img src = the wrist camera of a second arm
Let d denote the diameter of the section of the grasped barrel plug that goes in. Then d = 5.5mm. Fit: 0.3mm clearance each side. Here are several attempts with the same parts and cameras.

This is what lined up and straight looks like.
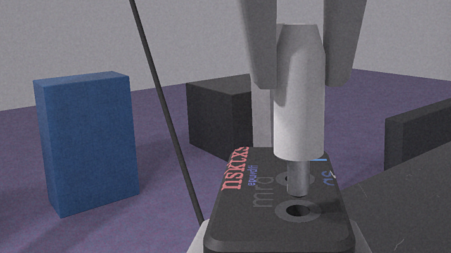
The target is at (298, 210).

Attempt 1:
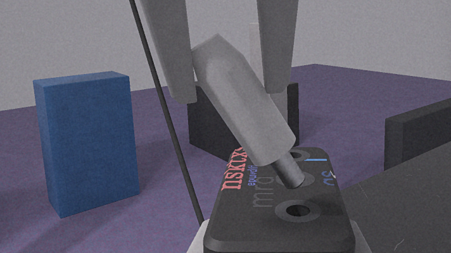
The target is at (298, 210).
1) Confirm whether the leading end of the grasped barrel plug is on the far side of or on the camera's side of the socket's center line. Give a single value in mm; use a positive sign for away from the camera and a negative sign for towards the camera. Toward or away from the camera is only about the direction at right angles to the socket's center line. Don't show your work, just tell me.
+1
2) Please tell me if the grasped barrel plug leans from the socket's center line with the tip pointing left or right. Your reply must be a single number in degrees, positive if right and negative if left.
+30
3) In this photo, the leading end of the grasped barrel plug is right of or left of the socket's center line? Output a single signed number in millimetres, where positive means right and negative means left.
0
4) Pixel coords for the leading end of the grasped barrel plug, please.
(296, 183)
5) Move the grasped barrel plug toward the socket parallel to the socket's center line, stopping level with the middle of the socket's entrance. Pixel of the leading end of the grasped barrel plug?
(296, 207)
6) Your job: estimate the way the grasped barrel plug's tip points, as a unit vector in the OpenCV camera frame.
[0.51, 0.82, 0.27]
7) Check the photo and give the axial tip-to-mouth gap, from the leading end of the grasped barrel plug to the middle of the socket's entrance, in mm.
6 mm

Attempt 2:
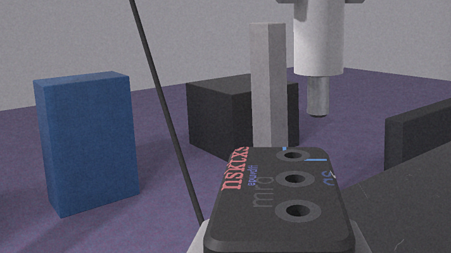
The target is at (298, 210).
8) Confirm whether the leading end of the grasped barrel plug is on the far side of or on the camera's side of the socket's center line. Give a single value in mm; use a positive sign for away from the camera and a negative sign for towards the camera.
+5
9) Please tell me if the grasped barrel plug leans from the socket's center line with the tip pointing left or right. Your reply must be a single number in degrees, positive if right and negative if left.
0
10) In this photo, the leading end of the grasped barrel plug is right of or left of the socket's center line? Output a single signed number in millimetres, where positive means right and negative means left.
+5
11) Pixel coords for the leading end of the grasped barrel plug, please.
(318, 115)
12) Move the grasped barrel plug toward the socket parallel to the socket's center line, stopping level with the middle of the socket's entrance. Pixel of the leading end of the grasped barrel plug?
(316, 202)
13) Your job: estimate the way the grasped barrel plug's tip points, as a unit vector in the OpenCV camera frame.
[0.01, 0.98, 0.18]
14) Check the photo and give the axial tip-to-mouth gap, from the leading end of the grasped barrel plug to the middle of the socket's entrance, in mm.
23 mm

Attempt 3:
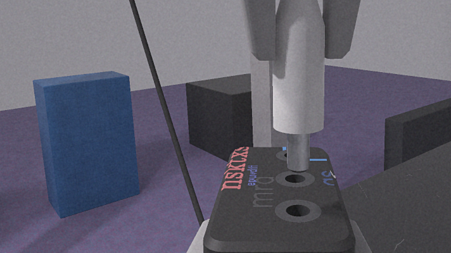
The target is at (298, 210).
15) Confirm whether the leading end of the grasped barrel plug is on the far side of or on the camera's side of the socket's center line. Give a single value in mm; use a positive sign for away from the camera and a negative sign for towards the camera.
0
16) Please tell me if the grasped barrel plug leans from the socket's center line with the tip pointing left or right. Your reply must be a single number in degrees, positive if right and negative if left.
0
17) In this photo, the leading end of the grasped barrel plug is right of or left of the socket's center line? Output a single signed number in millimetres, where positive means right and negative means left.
0
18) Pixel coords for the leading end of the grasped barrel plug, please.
(298, 169)
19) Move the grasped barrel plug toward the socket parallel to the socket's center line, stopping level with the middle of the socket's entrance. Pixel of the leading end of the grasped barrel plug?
(298, 210)
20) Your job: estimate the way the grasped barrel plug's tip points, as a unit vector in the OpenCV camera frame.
[0.01, 0.98, 0.19]
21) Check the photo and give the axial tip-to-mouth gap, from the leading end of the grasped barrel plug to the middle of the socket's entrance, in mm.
11 mm

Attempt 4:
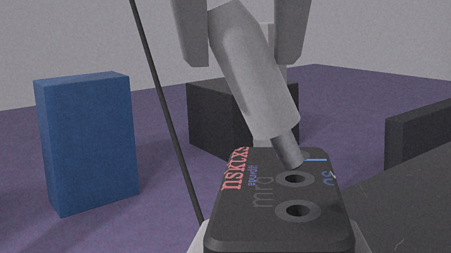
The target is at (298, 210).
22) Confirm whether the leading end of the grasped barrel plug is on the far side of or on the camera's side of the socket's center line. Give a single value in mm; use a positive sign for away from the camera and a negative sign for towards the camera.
-1
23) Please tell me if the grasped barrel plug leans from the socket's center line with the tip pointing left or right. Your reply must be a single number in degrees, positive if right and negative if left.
+23
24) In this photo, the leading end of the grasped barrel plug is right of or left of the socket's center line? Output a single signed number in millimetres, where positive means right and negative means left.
-1
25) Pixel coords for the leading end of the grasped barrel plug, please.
(295, 166)
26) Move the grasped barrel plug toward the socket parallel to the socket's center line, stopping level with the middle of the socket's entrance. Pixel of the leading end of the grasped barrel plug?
(294, 212)
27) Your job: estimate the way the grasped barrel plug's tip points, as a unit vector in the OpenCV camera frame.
[0.40, 0.89, 0.23]
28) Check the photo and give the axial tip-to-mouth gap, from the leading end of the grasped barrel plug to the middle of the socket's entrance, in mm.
12 mm

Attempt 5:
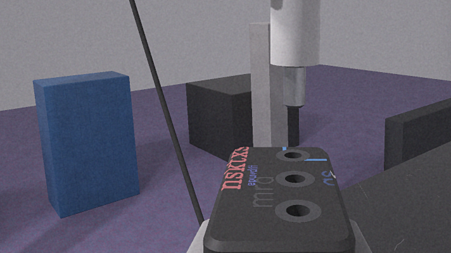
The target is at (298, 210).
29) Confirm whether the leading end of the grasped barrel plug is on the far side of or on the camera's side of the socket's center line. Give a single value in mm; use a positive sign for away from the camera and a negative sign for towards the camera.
+5
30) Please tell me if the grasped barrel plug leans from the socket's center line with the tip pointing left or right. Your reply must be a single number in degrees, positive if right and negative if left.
0
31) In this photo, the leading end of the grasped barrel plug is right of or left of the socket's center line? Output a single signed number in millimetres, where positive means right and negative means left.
-1
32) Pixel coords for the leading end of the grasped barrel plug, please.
(294, 106)
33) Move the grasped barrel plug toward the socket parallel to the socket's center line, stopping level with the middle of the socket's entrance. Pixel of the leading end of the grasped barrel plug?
(293, 200)
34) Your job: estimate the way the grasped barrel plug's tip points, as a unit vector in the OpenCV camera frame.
[0.00, 0.98, 0.18]
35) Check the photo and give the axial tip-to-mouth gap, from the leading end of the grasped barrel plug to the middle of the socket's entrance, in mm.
25 mm
